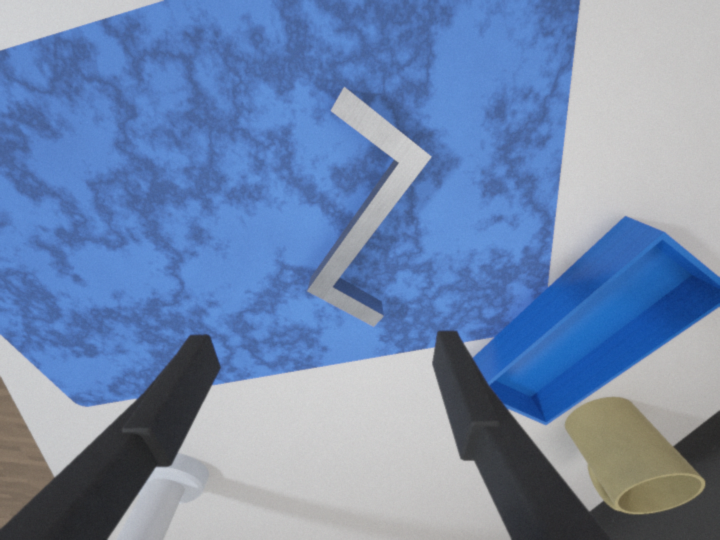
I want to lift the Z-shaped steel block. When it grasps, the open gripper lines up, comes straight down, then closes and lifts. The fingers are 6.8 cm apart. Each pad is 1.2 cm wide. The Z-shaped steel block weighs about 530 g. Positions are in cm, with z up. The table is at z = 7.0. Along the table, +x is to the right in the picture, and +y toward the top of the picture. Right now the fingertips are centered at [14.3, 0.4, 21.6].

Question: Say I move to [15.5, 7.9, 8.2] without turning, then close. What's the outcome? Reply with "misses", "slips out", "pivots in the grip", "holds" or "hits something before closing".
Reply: slips out
